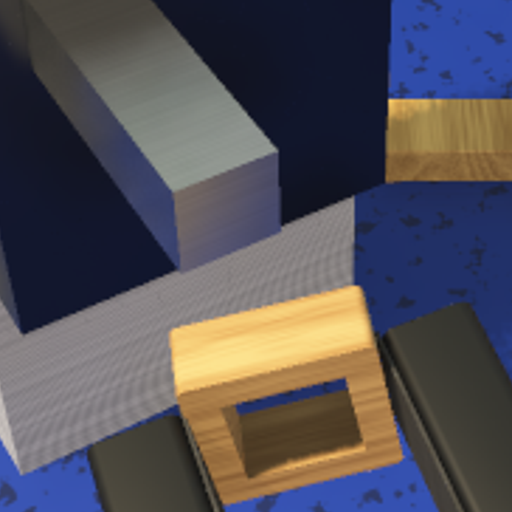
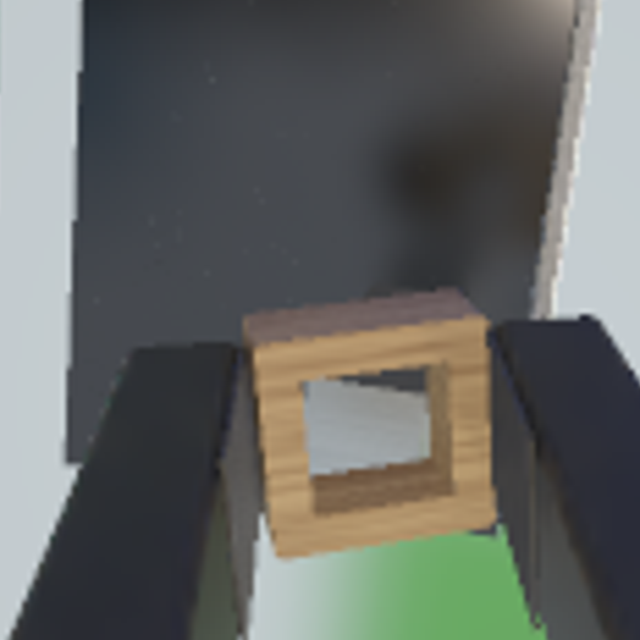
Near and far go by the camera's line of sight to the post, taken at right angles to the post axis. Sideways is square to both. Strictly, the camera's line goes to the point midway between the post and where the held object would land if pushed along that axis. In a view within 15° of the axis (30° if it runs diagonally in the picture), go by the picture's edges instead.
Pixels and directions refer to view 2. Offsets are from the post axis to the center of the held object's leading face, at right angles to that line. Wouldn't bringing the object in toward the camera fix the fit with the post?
No
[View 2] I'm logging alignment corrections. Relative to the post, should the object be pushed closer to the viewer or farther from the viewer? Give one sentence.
It should be pushed farther from the viewer.
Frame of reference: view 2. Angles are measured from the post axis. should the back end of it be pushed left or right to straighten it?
left
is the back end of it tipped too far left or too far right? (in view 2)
right
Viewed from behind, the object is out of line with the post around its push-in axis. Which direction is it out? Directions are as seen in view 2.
Counterclockwise
